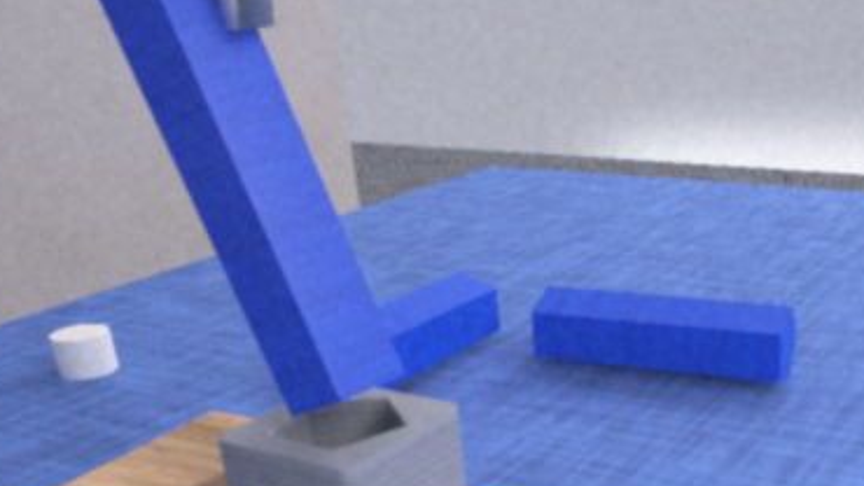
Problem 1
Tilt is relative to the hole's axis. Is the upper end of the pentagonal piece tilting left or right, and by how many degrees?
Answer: Left, 15 degrees
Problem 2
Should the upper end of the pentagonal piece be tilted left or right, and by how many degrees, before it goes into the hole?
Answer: Right, 15 degrees
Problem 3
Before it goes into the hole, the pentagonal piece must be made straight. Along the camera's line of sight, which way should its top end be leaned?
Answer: Toward the camera
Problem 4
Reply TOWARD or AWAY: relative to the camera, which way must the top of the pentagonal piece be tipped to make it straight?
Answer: TOWARD
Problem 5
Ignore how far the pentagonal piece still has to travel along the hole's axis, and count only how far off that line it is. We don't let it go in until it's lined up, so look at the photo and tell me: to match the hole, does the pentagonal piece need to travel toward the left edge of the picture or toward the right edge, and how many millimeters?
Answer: Toward the left edge, 4 mm
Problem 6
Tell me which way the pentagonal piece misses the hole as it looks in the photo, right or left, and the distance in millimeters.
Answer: Right, 4 millimeters
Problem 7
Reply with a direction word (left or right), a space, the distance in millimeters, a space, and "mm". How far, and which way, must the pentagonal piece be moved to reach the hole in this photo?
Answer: left 4 mm
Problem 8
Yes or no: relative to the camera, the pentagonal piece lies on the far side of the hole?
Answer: No
